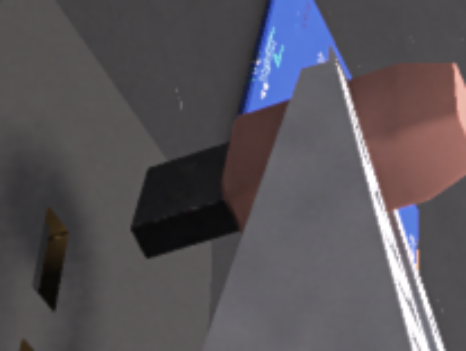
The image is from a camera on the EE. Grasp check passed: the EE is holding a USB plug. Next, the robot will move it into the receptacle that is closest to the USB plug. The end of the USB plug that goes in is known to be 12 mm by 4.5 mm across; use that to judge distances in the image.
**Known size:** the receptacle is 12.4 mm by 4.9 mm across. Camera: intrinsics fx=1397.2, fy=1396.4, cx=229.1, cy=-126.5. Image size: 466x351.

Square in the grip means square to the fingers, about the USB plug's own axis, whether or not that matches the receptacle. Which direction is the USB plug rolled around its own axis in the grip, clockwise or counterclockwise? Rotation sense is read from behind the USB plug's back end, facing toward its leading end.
Clockwise

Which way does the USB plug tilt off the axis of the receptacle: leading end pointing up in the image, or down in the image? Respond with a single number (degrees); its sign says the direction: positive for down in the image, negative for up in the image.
-2.0

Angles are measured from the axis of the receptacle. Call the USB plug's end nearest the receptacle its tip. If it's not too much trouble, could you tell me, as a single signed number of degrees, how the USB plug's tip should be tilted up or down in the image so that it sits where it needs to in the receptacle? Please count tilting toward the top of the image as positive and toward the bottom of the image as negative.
-2.0°

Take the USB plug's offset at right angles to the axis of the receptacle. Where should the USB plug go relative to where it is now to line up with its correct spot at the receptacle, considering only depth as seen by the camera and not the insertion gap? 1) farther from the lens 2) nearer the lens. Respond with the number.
2

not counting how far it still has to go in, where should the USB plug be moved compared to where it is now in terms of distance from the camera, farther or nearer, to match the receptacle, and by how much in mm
nearer, 1.5 mm

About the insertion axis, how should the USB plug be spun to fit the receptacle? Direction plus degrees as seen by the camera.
CCW 10.8°

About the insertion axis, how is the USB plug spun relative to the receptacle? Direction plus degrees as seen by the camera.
CW 10.8°

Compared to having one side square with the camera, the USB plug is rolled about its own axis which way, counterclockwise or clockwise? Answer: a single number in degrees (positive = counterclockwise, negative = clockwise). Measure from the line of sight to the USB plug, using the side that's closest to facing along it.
30.1

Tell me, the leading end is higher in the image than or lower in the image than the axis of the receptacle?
Higher

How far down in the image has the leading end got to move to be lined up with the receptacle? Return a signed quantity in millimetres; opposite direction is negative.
1.2

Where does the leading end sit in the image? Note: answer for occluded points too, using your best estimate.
(146, 212)

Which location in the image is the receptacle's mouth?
(51, 257)

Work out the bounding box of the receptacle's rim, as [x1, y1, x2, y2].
[31, 204, 69, 314]

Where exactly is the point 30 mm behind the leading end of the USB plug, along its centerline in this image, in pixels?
(394, 135)

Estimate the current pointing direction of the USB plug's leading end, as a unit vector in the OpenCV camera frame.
[-0.91, 0.34, 0.24]

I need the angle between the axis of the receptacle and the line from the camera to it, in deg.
63.0 degrees

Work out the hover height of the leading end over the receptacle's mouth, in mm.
12.2 mm

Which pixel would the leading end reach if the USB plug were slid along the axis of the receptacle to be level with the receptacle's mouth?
(53, 245)

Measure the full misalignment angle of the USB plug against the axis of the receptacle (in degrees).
2.5 degrees
